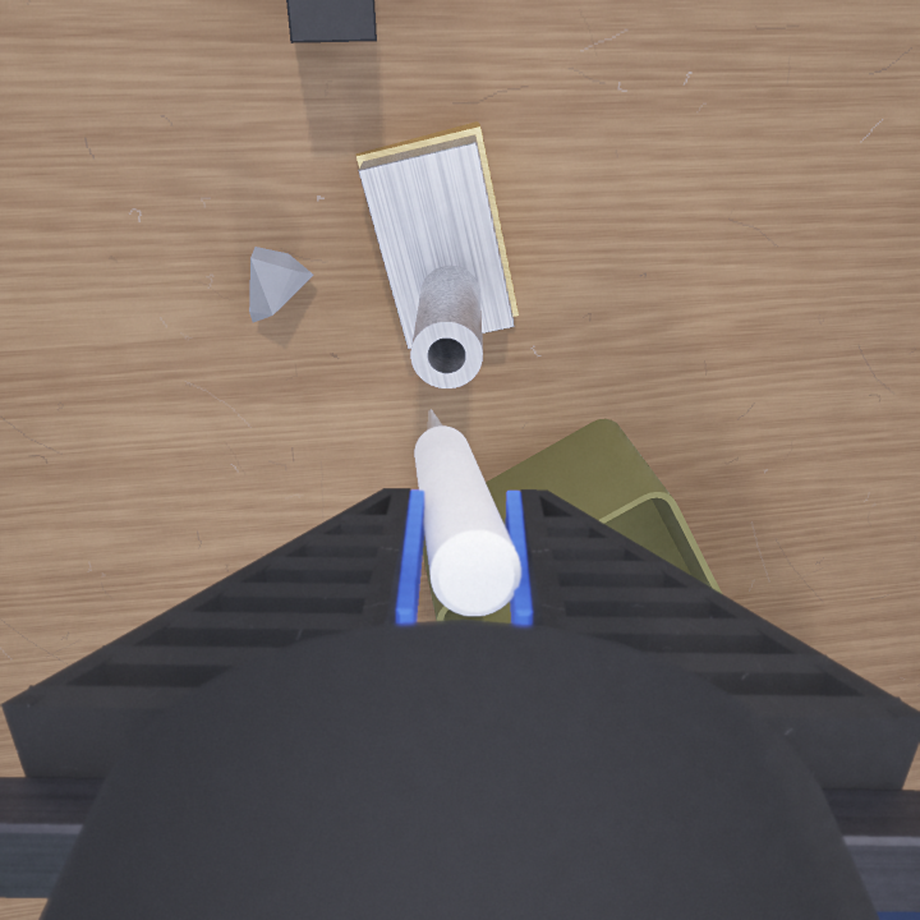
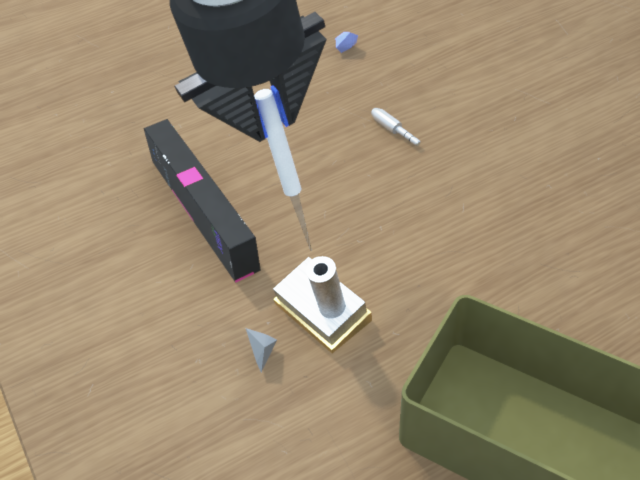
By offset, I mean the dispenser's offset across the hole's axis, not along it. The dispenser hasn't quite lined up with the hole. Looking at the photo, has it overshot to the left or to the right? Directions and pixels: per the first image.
It has overshot to the left.
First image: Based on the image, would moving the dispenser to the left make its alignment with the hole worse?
Yes
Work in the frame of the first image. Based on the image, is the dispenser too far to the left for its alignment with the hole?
Yes
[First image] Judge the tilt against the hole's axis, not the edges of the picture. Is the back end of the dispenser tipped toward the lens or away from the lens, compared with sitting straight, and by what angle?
Toward the lens, 17°
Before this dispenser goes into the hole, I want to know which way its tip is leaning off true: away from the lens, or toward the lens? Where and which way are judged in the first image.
Away from the lens
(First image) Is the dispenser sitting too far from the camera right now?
Yes
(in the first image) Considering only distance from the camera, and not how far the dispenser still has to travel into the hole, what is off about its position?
It is too far from the camera
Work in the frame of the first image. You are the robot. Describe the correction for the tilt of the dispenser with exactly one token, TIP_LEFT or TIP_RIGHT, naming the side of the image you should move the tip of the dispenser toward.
TIP_RIGHT
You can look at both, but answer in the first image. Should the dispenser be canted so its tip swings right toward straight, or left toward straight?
Right
